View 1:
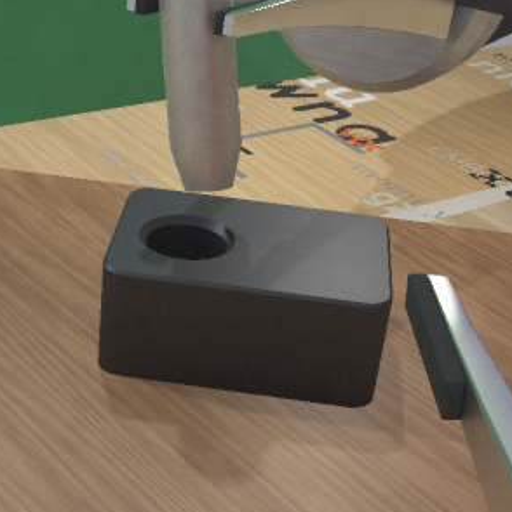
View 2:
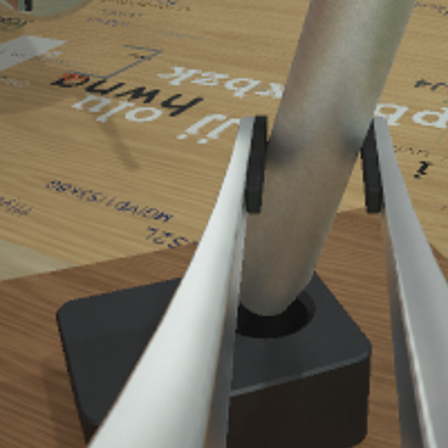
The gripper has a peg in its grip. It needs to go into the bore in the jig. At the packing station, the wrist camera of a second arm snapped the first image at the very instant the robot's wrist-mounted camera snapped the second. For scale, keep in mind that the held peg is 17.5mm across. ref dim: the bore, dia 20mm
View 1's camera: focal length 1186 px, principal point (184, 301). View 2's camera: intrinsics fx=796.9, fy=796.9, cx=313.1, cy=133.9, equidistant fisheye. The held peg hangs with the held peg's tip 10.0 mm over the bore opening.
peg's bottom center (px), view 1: (208, 187)
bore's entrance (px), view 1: (187, 236)
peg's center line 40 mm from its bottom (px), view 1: (197, 21)
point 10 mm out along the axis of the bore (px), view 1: (190, 199)
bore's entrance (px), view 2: (266, 308)
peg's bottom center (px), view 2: (263, 296)
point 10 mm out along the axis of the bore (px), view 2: (265, 274)
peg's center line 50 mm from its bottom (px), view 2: (323, 116)
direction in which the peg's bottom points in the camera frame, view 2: [-0.27, 0.80, 0.53]
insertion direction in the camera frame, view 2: [0.00, 0.91, 0.41]
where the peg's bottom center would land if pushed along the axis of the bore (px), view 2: (264, 330)
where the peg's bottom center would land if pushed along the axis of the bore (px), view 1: (205, 223)

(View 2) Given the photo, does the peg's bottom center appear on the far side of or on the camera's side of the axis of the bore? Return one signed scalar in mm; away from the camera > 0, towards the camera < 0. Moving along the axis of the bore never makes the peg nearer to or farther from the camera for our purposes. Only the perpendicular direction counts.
-8.8

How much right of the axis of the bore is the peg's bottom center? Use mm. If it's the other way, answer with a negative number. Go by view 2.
-0.7

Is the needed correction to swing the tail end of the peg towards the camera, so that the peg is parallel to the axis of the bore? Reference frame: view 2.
no

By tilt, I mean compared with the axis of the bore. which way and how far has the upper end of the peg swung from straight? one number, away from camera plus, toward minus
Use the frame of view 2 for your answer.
-11°

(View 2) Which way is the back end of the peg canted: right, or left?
It's canted right.

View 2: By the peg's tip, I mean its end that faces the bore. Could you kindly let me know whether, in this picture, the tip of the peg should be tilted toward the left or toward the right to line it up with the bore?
The tip should be tilted toward the right.
